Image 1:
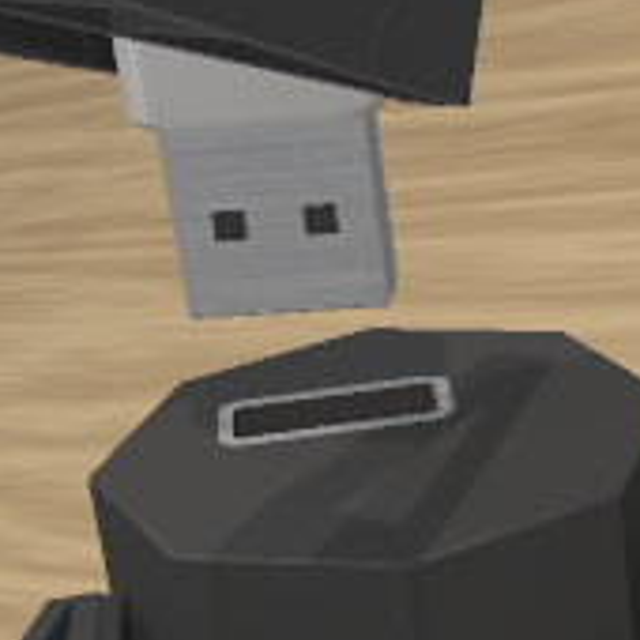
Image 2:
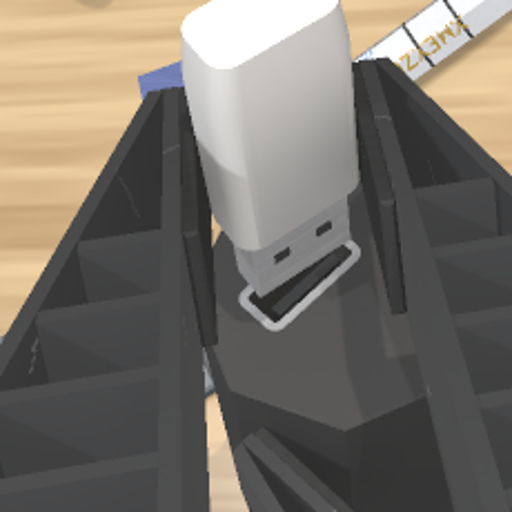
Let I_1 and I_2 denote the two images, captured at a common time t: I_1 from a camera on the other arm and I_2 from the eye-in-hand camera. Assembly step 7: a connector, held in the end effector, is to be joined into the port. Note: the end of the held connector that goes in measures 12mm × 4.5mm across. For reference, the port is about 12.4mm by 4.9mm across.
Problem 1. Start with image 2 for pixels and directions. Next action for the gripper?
Turn the connector 9.6° counterclockwise, as seen from its tail end. Shift the connector 2 mm away from the camera. Then slide it straight in.

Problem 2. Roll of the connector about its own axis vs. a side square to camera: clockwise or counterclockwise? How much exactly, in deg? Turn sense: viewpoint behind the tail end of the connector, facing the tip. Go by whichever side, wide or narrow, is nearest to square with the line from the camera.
counterclockwise, 27.2°

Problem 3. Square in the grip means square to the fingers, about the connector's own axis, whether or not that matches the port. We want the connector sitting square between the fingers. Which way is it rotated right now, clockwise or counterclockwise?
Right now it's rotated counterclockwise, by 27.2°.

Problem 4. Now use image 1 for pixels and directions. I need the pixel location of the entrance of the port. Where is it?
[335, 410]

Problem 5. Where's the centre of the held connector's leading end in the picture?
[295, 300]

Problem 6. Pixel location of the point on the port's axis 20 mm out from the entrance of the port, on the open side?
[287, 95]

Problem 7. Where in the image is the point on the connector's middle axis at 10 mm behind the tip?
[269, 138]

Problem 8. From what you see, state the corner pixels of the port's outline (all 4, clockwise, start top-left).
[233, 408], [432, 381], [438, 412], [234, 440]

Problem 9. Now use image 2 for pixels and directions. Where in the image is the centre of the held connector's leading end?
[295, 254]

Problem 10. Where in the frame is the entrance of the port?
[300, 275]

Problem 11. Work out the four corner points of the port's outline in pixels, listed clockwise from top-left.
[246, 298], [324, 228], [353, 253], [275, 324]

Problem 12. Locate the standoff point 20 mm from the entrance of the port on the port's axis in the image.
[287, 179]

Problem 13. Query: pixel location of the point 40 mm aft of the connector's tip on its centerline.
[262, 26]

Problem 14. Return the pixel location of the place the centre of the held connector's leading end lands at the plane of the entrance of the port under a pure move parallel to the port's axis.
[300, 290]

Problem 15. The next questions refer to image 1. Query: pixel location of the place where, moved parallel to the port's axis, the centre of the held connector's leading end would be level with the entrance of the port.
[314, 421]

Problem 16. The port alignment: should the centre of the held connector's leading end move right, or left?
right
